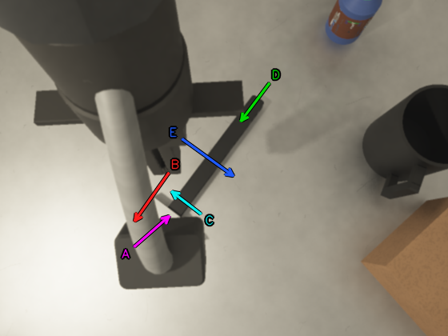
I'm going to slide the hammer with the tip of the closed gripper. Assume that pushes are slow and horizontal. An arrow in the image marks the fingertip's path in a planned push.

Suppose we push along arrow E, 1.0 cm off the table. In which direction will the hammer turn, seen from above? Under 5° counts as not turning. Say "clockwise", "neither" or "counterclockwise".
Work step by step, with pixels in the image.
The push goes from [182, 139] to [232, 175].
In the image, it goes mostly right.
The center of mass is at [173, 209].
The push's line passes above the center of mass.
Pushing right, above the center of mass, turns it clockwise.
Answer: clockwise
